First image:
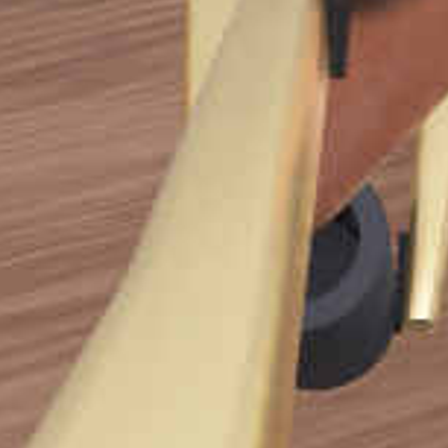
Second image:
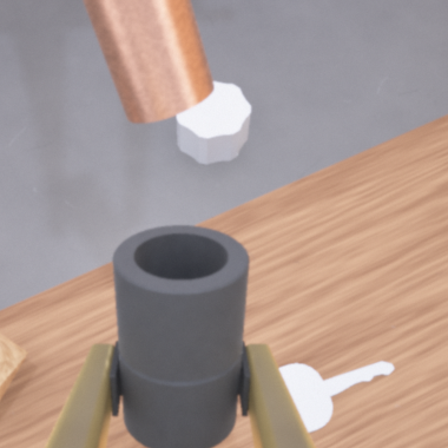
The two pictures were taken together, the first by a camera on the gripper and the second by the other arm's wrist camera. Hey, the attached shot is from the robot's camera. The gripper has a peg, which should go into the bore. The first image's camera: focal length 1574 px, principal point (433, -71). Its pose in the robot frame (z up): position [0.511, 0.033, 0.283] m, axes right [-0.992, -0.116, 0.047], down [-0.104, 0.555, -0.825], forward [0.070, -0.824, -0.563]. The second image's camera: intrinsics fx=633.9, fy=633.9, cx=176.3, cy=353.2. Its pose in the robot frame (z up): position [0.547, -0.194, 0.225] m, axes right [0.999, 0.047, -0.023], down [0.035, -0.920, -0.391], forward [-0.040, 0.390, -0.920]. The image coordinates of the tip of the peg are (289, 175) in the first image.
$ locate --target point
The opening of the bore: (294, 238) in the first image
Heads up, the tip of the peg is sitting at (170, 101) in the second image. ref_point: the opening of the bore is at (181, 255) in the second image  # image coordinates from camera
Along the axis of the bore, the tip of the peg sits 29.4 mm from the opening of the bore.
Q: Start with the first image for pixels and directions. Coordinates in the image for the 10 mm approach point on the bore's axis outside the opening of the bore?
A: (288, 218)
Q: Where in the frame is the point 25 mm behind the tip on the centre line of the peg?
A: (338, 112)
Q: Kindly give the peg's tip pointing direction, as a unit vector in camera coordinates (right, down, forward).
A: [-0.30, 0.42, 0.86]
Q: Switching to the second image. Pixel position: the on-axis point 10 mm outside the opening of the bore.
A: (181, 208)
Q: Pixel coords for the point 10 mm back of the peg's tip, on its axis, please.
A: (150, 40)
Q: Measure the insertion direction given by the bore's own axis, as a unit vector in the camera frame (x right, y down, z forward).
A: [0.00, 0.79, 0.62]
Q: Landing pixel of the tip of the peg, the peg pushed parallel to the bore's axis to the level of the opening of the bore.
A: (170, 255)
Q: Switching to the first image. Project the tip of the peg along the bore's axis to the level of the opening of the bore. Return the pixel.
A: (308, 239)
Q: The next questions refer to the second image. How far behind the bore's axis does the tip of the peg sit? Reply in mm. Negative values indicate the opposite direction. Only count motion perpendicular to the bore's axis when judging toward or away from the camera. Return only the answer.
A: 0.0
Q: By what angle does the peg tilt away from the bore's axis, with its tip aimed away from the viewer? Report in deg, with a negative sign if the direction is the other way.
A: 1
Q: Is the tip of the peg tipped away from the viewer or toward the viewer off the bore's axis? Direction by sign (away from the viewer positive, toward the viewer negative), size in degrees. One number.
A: 1
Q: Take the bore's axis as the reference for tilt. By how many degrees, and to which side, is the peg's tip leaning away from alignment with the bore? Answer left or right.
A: 18 degrees, right
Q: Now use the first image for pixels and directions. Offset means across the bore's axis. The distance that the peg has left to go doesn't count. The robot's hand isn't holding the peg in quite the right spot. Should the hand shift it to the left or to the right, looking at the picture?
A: It should shift it to the left.
